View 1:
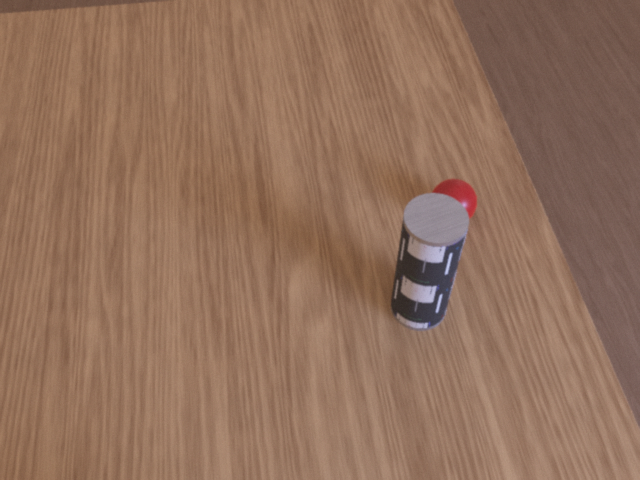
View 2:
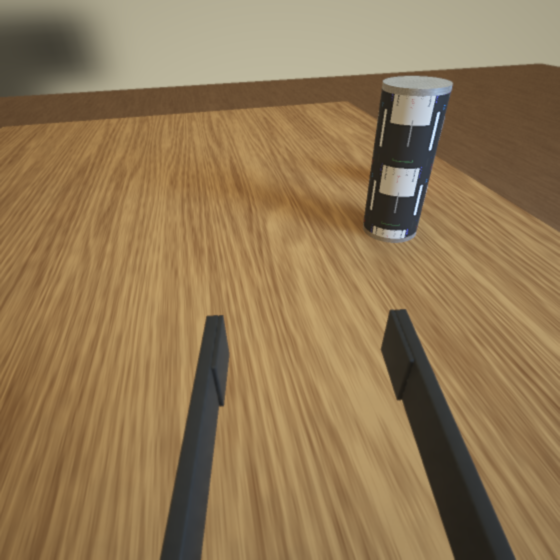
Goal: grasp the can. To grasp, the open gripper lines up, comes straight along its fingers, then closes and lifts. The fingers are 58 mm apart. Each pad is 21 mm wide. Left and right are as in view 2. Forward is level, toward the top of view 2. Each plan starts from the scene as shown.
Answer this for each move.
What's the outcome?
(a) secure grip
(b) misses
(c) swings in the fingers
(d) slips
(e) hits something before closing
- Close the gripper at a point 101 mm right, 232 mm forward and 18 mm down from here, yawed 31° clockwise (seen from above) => a
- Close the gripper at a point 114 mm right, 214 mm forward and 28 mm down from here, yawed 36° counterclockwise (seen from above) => d
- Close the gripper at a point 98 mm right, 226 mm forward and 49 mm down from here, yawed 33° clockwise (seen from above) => a
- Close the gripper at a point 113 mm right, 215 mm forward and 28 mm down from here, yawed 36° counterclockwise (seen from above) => d
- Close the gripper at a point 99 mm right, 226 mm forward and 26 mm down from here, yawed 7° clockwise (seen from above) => a
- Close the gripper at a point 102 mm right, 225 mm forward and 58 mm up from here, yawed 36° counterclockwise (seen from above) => b
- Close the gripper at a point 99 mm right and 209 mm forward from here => d
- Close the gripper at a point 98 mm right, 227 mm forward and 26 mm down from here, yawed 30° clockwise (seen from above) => a
